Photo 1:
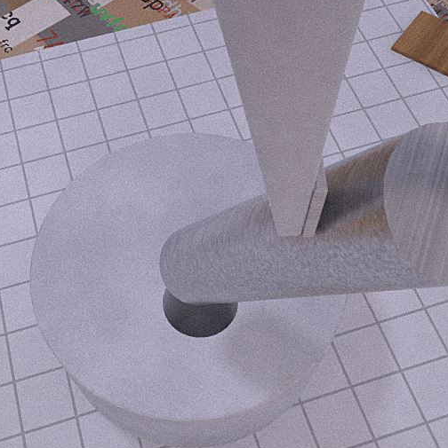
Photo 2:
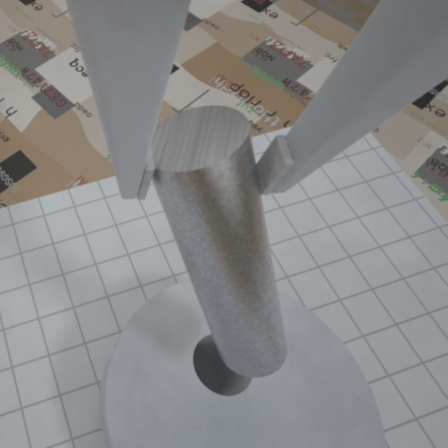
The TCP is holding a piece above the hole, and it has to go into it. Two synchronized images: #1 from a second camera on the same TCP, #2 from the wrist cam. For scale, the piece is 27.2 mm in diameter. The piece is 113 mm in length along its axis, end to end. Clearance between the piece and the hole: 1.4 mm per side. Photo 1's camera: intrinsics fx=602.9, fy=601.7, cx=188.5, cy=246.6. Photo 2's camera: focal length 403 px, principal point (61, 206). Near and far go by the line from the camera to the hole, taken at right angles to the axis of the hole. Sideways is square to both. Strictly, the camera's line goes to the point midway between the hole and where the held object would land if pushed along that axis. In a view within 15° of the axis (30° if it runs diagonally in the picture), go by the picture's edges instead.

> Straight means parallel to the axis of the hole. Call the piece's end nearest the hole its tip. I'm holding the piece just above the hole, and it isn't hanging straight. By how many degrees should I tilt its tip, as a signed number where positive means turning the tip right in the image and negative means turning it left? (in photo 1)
21.9°
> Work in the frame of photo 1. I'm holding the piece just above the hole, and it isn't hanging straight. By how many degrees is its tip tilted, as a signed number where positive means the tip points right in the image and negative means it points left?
-21.9°
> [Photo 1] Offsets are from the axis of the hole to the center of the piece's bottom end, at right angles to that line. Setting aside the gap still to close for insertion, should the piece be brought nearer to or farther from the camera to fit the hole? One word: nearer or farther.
farther
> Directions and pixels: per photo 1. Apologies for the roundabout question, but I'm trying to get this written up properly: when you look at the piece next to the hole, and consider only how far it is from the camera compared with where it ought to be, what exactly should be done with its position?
Move it farther from the camera
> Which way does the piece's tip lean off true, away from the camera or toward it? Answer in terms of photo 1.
Away
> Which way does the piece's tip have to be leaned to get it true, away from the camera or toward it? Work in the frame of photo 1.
Toward
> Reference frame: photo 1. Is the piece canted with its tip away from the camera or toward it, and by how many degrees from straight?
Tip away from the camera, 21.8°
